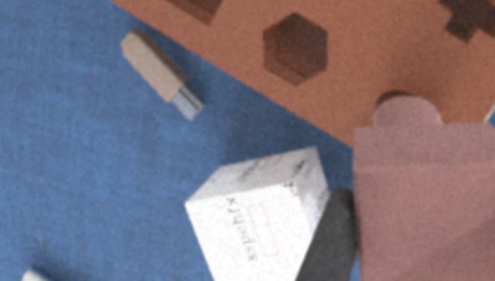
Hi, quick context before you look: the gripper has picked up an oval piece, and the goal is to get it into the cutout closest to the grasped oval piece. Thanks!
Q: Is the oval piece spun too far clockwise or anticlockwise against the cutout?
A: anticlockwise

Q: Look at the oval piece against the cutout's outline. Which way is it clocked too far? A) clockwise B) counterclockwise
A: B

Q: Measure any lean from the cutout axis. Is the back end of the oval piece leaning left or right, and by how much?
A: Right, 6°
